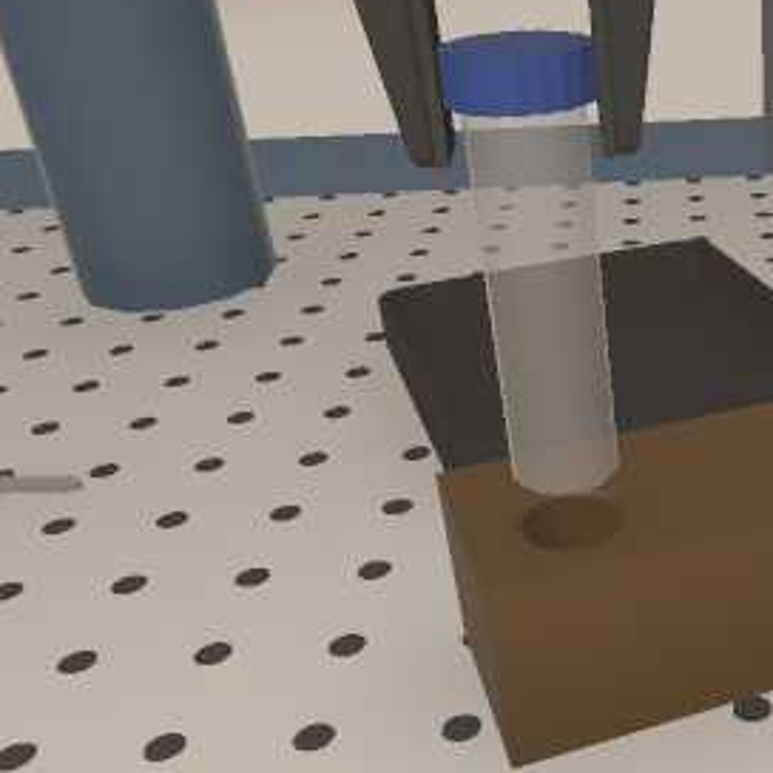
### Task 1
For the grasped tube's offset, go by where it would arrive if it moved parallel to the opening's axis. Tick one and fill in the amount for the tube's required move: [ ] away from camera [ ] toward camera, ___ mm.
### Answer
Away from camera, 4.7 mm
